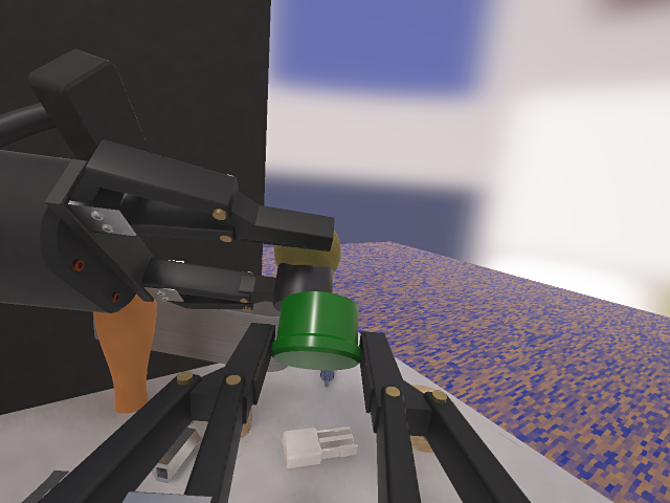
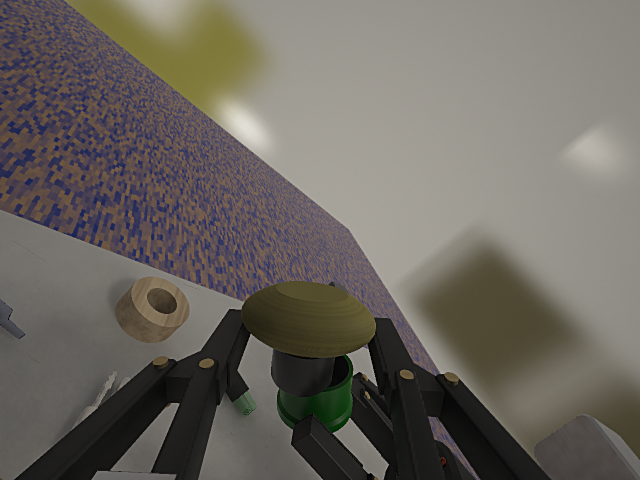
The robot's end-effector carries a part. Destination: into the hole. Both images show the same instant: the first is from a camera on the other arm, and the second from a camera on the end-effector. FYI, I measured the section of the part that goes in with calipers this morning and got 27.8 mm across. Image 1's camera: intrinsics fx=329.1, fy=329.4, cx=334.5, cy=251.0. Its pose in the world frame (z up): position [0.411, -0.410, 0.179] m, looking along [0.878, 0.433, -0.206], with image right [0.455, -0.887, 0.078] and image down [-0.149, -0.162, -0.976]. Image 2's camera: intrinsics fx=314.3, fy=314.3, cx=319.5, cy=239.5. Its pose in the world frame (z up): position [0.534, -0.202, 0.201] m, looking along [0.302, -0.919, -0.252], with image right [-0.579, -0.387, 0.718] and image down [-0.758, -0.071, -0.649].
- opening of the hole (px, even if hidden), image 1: (320, 307)
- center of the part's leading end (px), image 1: (301, 308)
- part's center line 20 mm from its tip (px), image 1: (305, 270)
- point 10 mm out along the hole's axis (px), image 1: (322, 286)
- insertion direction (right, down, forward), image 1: [-0.06, 0.86, -0.51]
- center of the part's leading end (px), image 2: (301, 374)
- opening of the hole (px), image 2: (317, 364)
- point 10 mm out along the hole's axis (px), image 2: (318, 347)
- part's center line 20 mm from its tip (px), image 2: (306, 336)
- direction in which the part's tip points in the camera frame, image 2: [-0.12, 0.95, 0.29]
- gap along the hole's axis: 0.9 mm
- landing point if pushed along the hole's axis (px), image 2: (301, 376)
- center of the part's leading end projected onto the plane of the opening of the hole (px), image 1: (301, 310)

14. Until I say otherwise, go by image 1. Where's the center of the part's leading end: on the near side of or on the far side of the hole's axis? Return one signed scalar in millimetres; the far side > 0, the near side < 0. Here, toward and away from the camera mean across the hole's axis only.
7.0

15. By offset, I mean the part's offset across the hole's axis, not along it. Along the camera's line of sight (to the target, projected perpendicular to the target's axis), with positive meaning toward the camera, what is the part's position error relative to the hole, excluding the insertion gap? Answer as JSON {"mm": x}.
{"mm": -7.0}

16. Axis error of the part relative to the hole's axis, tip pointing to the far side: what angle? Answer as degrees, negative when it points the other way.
3

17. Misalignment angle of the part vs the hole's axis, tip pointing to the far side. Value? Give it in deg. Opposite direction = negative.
3

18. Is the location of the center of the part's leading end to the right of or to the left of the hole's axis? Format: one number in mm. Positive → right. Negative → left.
-8.4

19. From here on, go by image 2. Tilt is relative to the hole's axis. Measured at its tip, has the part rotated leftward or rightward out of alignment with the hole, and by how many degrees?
Leftward, 3°

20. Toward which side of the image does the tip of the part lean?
Left

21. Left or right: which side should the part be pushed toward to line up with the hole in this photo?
right

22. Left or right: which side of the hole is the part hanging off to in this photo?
left
